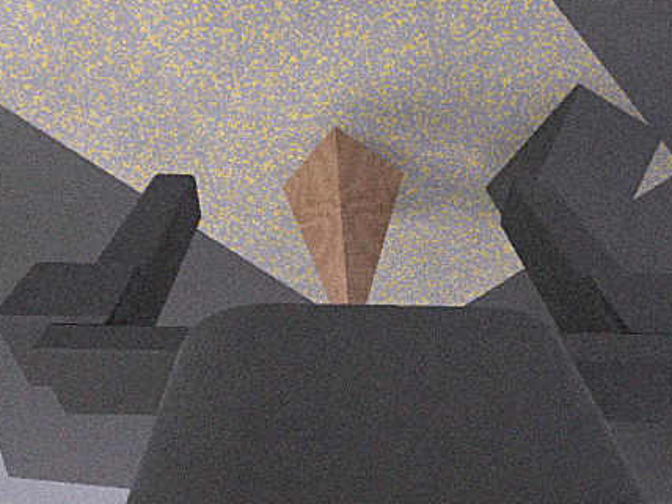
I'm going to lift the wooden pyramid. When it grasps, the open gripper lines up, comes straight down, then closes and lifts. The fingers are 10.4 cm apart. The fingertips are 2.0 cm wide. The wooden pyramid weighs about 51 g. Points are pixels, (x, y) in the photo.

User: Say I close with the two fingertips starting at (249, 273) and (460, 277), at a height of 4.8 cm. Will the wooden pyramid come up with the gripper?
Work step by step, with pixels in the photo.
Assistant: Way in: clear.
The fingers overlap it by 1.2 cm from their tips.
They meet a corner or a slope.
That's too steep for friction to hold.
Answer: No.
